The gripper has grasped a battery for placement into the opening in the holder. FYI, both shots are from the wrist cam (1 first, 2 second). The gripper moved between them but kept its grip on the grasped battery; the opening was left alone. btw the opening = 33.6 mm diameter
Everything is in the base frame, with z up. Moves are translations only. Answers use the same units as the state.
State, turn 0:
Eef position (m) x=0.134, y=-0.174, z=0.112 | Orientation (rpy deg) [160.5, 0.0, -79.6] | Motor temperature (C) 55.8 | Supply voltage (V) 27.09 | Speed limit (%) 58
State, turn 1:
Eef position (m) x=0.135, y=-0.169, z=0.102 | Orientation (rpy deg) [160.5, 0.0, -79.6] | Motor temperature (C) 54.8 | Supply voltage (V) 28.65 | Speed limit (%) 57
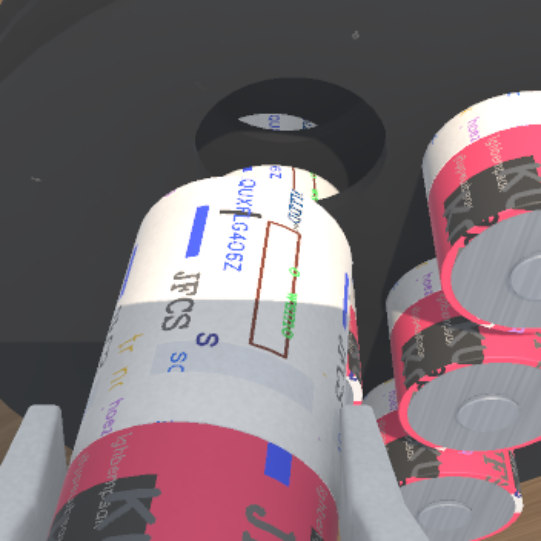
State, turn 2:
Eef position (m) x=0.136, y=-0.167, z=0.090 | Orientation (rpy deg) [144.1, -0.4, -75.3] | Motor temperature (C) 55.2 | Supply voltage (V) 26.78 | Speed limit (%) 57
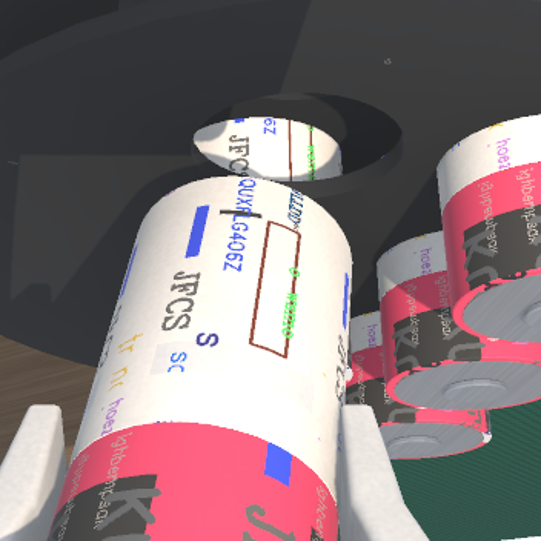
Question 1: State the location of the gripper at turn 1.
x=0.135, y=-0.169, z=0.102
